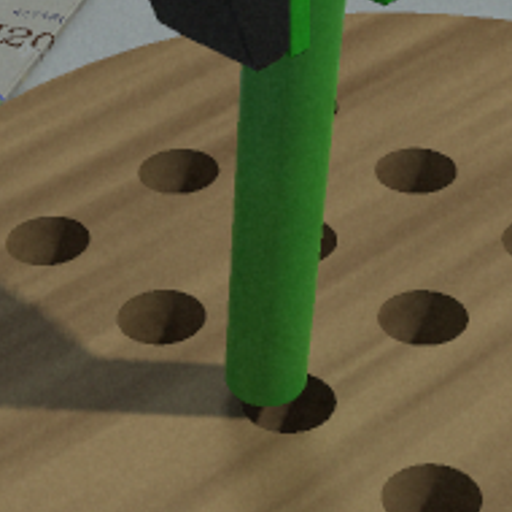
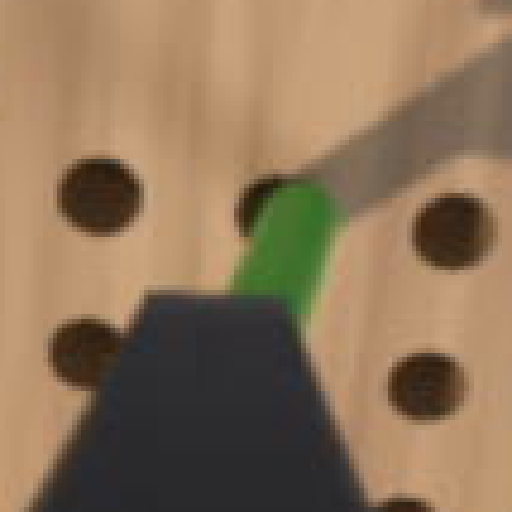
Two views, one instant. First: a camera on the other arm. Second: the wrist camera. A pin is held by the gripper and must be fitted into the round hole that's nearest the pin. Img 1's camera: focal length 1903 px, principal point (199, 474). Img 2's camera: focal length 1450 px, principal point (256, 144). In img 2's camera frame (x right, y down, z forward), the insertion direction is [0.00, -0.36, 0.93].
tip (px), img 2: (301, 219)

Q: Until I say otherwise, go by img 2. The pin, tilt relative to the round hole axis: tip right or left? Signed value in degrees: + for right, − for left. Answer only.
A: 9

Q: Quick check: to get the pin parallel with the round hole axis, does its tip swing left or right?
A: left
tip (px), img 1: (265, 375)
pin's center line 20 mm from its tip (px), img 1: (279, 203)
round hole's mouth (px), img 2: (278, 214)
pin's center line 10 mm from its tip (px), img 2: (285, 258)
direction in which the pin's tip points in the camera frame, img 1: [-0.02, 0.62, 0.79]
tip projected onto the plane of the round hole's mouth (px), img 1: (266, 395)
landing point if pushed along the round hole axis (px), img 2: (300, 209)
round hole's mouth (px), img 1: (288, 401)

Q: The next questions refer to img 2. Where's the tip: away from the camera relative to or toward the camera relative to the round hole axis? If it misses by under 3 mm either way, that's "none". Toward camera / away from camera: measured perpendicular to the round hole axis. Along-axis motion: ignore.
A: none
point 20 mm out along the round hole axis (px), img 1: (286, 206)

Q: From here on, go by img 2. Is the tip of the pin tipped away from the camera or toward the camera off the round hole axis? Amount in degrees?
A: 5° away

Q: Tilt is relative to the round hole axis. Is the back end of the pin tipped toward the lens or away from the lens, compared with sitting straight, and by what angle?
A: Toward the lens, 5°
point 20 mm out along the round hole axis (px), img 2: (281, 317)
